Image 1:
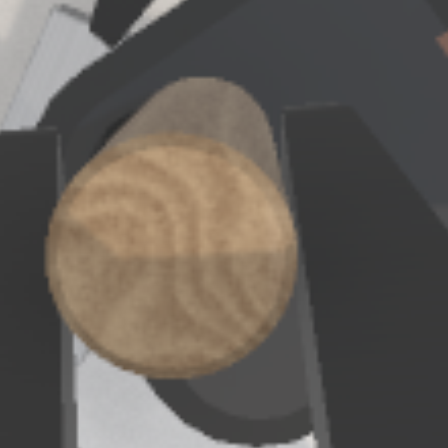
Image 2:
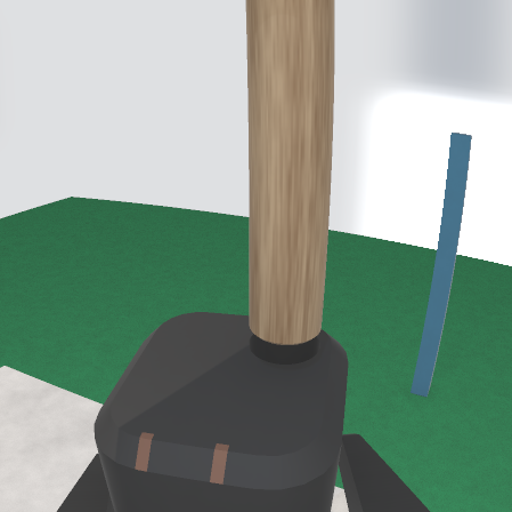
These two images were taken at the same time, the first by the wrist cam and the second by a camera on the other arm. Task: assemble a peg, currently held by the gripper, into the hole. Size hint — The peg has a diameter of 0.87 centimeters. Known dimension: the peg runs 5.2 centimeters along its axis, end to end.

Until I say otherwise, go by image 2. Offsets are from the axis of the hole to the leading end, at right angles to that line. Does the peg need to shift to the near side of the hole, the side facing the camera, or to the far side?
far
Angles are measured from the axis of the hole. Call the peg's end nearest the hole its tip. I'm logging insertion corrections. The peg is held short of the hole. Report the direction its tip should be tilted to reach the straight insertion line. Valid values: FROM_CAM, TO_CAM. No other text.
FROM_CAM
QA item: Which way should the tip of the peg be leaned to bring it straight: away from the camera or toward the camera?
The tip should be leaned 1.7° away from the camera.
